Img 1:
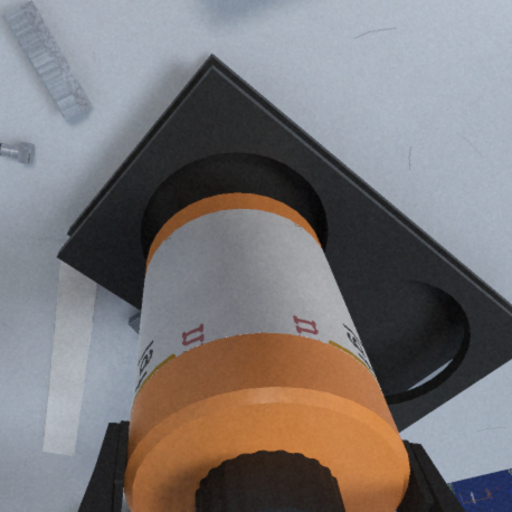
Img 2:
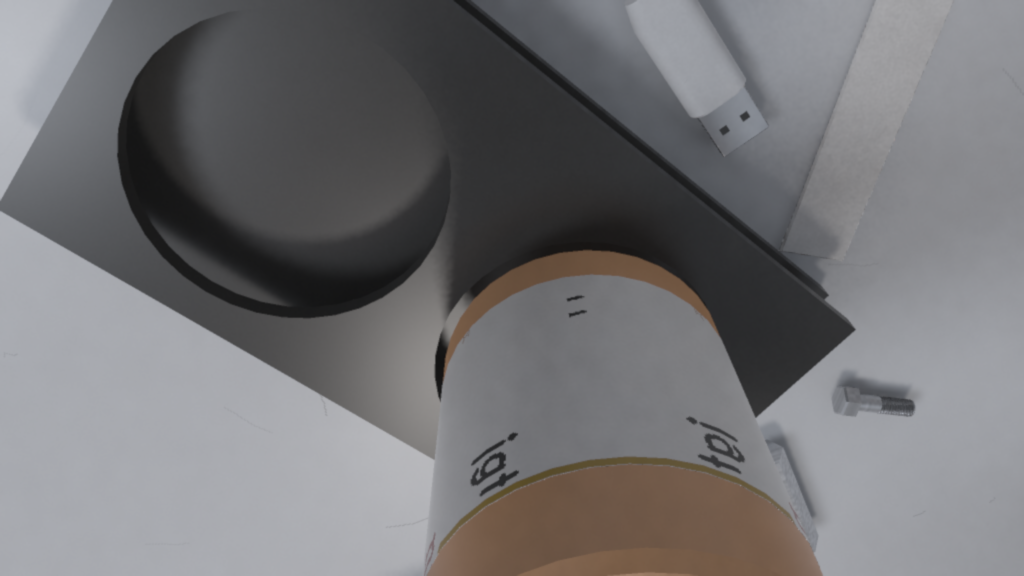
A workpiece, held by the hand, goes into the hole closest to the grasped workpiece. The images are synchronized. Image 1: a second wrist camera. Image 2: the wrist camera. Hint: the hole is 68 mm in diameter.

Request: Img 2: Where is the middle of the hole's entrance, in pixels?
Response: (576, 370)
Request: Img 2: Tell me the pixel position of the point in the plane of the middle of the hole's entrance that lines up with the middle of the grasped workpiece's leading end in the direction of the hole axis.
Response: (577, 347)
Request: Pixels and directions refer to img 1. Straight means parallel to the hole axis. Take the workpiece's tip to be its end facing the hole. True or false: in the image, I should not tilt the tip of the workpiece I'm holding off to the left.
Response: True
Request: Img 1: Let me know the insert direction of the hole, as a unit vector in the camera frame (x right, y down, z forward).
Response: [0.04, -0.48, 0.88]
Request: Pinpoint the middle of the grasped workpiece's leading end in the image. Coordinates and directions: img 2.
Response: (582, 369)
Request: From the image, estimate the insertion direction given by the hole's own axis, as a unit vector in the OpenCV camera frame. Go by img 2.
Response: [-0.04, -0.48, 0.88]
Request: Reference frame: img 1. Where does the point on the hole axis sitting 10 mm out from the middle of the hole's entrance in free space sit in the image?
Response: (234, 254)
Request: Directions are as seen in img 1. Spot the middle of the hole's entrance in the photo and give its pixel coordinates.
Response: (233, 239)
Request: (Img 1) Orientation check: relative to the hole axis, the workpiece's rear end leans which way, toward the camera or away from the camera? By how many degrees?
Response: 0°
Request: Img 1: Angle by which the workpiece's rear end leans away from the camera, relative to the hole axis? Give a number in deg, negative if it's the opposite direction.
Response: 0
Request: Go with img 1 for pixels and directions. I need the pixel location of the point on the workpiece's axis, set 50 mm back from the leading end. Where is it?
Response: (249, 373)
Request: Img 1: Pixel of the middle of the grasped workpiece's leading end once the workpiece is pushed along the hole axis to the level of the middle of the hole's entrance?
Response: (232, 253)
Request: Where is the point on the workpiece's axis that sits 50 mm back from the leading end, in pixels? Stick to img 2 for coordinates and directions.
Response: (606, 531)
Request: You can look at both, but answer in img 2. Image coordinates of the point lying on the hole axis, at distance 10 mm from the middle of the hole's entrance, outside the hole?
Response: (581, 394)
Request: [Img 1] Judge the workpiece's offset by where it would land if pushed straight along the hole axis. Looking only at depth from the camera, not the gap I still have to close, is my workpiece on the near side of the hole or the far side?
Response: It's on the far side.
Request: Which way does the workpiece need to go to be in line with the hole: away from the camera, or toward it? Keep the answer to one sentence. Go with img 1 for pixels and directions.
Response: It needs to go toward the camera.
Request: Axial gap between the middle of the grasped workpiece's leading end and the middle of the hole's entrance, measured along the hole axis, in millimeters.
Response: 9 mm
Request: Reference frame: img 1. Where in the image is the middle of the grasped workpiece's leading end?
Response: (233, 268)
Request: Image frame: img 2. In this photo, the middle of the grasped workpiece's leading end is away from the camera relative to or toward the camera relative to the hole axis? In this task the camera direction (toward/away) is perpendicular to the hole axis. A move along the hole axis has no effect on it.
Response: toward
